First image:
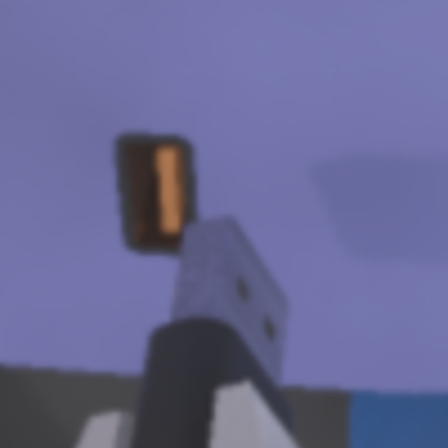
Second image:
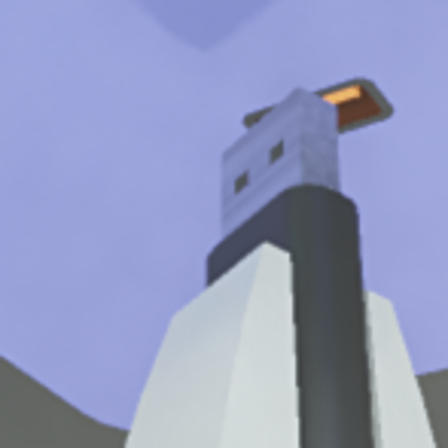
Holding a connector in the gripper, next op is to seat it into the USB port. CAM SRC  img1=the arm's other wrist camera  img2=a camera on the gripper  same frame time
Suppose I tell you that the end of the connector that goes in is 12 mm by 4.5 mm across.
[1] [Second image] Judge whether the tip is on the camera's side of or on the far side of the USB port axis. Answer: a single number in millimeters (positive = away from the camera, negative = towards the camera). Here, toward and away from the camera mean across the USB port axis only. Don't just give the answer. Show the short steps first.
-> The second image: tip at [277, 128], USB port at [317, 116]
The first image: tip at [238, 263], USB port at [157, 196]
Let g be the gap along the axis, d the offset away from the second image's camera, and s the offset to the right in the second image
s ≈ -3.8 mm
In the second image it looks 1.2 mm out along the axis: 0.78 g + 0.63 d + 0.01 s = 1.2
In the first image it looks 8.0 mm across the axis (right is positive): -0.95 d - 0.3 s = 8.0
Solving: g = 7.4 mm, d = -7.2 mm
Answer: -7.2
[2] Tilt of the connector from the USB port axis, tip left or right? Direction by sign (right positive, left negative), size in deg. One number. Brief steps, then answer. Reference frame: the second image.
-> Tip at [277, 128]
10 mm back along its center line: [279, 214]
If it were straight, that would be at [273, 217]
The difference has a component of 6.0 px right
At about 11.3 px/mm, that's 6.0 / 11.3 = 0.5 mm
Its back end leans asin(0.5 / 10) = 3° that way, so its tip points left
Answer: -3
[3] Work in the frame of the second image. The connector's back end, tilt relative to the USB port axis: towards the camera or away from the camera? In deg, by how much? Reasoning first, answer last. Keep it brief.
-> If it were straight, the connector would be seen about 52° from end-on
It's seen about 49° from end-on
Its back end leans 52 - 49 = 3° towards the camera, so its tip points away from the camera
Answer: Towards, 3 degrees
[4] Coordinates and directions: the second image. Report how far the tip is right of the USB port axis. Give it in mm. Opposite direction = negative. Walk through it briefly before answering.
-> Tip at [277, 128], USB port at [317, 116]
Gap along the axis ≈ 7.3 mm
Pushed straight in, it lands at [280, 68]
Its miss has a component of 39.0 px left
Scale that way ≈ 10.24 px/mm
Offset = 39.0 / 10.24 = 3.8 mm
Answer: -3.8
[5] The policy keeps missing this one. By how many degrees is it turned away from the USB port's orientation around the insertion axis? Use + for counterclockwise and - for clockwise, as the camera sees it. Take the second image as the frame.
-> 23°
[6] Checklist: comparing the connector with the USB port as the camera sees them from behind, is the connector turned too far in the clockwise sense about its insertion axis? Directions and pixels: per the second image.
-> No
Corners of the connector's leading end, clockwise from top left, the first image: [184, 223], [232, 211], [291, 301], [244, 311]
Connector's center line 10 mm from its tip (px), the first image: [226, 355]
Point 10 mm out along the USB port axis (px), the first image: [139, 276]
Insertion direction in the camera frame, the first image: [0.04, -0.66, 0.75]
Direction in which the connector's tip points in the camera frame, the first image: [0.03, -0.70, 0.71]
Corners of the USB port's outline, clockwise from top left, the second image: [251, 120], [362, 83], [384, 112], [276, 147]
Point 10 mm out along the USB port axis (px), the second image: [316, 198]
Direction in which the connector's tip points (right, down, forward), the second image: [-0.03, -0.79, 0.61]
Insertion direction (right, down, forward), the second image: [0.02, -0.82, 0.58]
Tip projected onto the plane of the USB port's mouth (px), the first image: [248, 204]
